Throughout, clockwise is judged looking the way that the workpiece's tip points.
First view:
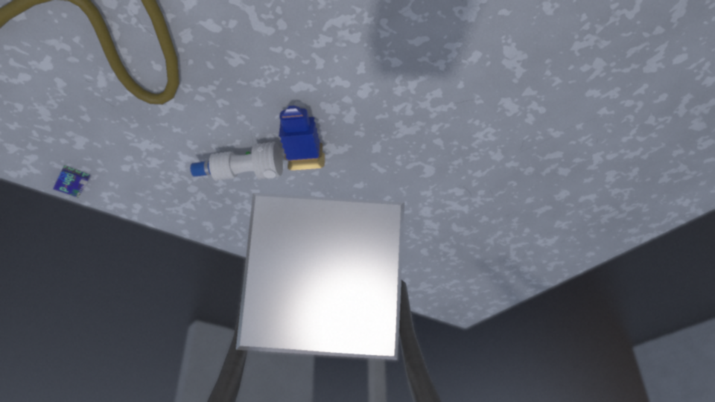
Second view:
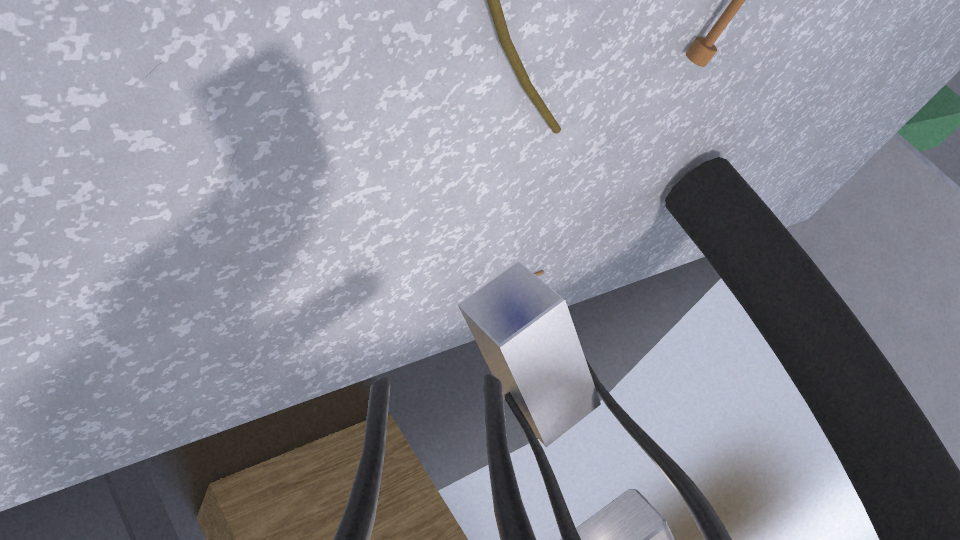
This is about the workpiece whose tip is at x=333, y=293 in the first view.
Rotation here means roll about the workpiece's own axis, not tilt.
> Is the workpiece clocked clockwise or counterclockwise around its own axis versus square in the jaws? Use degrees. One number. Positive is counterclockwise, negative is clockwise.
-5.4
